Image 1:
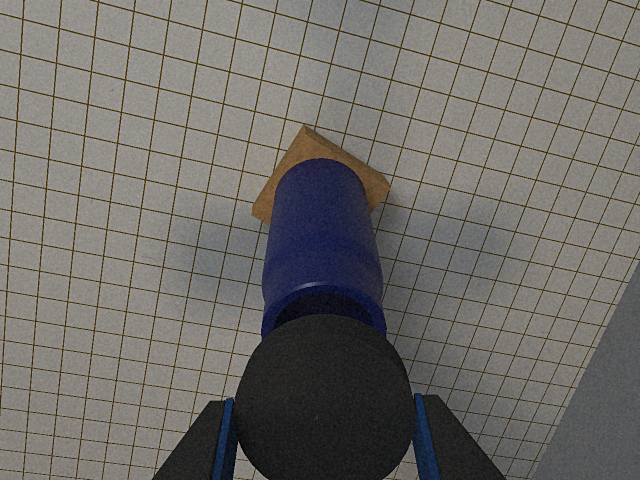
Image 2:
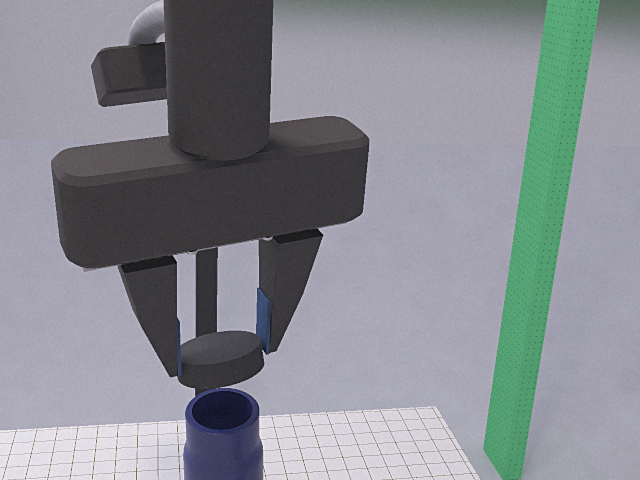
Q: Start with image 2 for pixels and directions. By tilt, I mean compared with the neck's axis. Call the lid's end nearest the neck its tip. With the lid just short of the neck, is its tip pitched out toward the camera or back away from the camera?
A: Out toward the camera
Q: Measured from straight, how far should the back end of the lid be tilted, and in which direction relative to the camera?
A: 14°, toward the camera
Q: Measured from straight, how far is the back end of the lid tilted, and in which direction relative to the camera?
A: 14°, away from the camera
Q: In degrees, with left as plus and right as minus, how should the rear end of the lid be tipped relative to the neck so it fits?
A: -8°
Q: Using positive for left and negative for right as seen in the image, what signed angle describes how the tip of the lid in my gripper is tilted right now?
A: -8°
